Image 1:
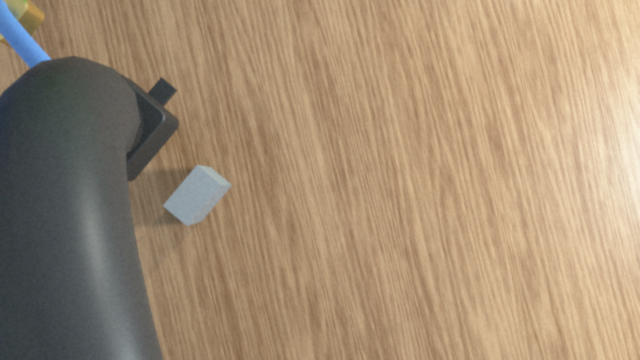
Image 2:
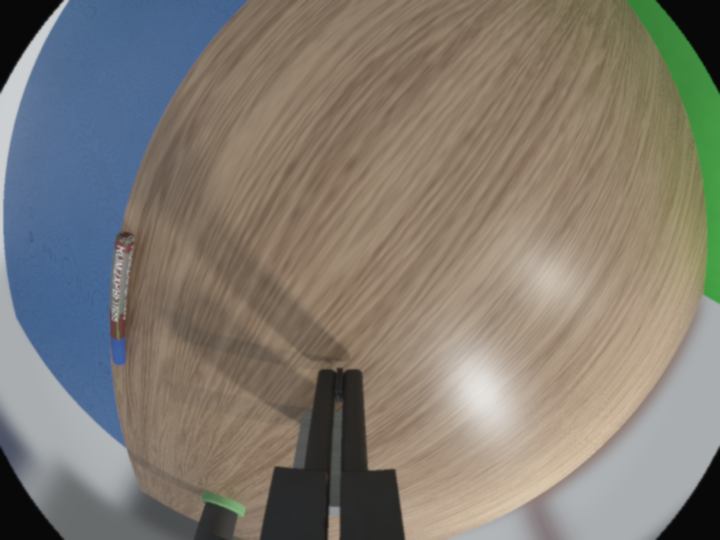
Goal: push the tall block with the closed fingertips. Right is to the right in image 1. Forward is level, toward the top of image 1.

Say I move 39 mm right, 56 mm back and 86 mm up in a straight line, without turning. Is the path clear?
No.
